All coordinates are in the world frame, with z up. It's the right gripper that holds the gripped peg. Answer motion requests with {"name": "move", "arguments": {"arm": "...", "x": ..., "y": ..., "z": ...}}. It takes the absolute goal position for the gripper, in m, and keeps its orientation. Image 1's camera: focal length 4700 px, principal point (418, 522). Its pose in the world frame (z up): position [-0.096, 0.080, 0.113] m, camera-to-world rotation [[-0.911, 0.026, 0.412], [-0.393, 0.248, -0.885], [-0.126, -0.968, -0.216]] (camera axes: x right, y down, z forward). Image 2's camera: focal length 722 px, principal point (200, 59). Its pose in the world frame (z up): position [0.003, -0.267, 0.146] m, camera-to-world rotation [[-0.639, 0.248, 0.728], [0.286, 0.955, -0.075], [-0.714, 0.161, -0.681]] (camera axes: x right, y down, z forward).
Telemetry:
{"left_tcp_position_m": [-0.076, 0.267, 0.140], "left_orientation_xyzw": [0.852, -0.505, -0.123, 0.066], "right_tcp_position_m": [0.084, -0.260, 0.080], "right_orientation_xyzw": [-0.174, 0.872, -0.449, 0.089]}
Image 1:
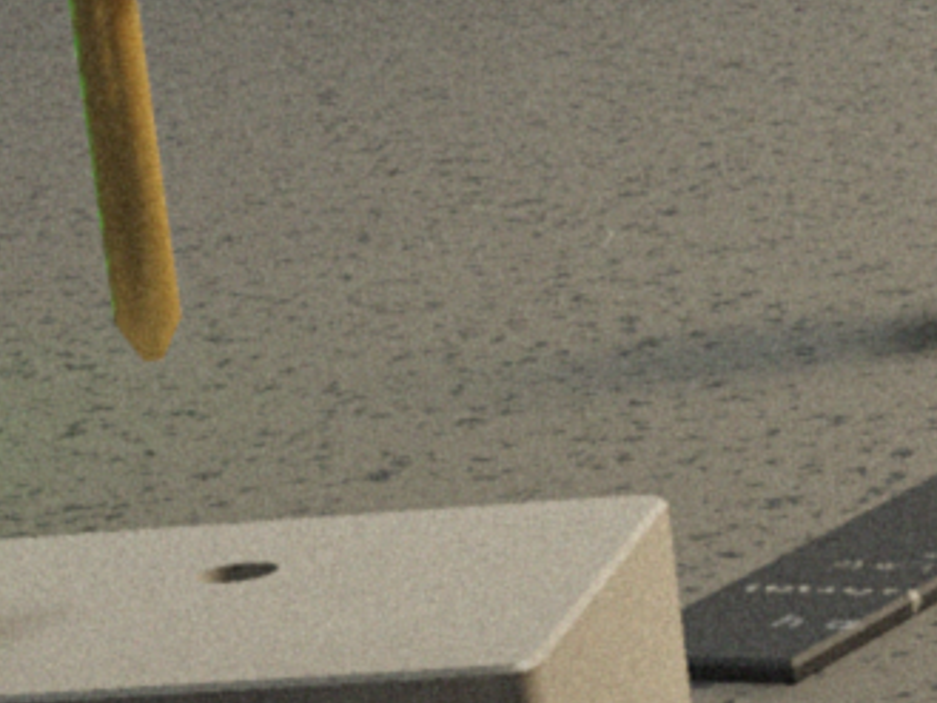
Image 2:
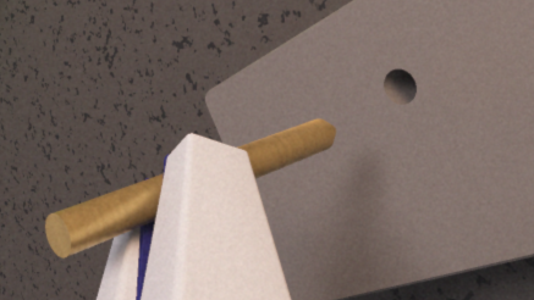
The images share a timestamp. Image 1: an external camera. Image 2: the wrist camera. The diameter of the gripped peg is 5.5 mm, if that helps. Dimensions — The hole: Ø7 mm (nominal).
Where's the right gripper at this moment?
[0.084, -0.260, 0.080]
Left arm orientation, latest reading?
[0.852, -0.505, -0.123, 0.066]
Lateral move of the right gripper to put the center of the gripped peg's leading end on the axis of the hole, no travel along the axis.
{"name": "move", "arguments": {"arm": "right", "x": 0.081, "y": -0.263, "z": 0.080}}
